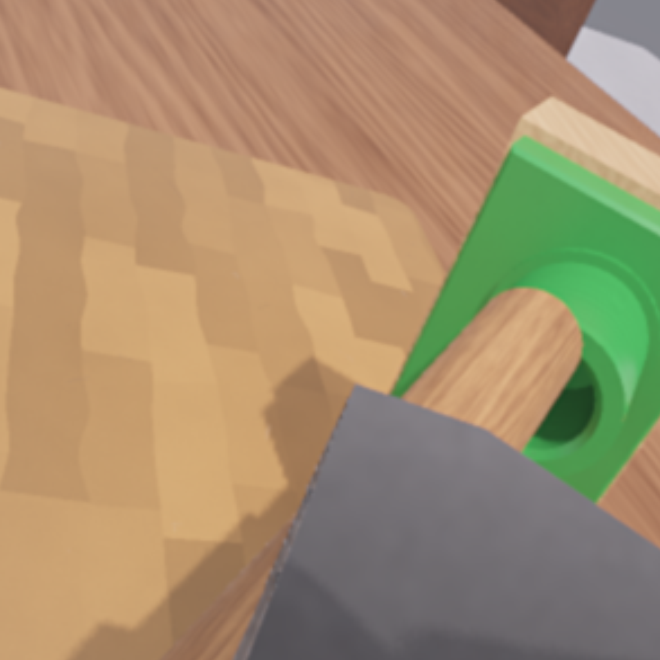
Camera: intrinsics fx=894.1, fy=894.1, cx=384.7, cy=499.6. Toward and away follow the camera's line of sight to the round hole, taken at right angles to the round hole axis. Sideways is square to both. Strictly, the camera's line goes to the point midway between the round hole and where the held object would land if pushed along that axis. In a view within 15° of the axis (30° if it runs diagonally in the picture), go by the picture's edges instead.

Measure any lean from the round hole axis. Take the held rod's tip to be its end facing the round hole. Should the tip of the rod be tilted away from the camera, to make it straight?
Yes
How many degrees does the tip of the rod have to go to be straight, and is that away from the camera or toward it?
6°, away from the camera
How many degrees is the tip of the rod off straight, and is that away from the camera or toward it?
6°, toward the camera
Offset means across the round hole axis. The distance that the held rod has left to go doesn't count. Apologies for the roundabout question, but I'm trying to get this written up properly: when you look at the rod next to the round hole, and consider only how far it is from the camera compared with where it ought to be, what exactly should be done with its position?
Move it farther from the camera
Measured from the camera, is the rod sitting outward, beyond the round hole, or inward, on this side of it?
Inward
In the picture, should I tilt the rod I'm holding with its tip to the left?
Yes
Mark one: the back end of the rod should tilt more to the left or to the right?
right
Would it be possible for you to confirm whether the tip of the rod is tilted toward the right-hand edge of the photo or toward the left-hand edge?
It is tilted toward the right-hand edge.
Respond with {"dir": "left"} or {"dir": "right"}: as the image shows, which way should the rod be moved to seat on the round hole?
{"dir": "right"}
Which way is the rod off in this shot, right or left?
It's off to the left.
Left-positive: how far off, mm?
5 mm
